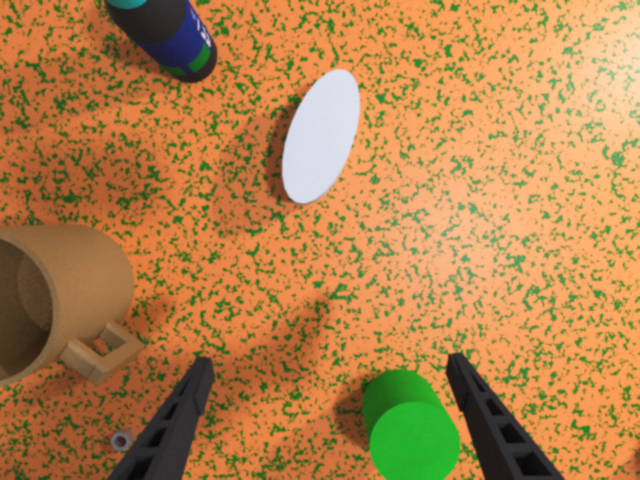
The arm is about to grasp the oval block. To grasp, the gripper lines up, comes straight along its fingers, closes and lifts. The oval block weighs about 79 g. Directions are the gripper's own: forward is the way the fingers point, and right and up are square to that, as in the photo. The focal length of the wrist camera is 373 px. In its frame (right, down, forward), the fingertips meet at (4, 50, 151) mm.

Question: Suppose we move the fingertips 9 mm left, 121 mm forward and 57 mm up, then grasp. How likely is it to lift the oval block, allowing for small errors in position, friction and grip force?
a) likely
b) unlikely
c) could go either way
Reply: c

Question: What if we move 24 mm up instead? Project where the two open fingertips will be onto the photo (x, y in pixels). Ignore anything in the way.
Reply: (202, 320) and (455, 315)

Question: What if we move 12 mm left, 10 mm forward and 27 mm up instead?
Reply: (177, 298) and (416, 294)
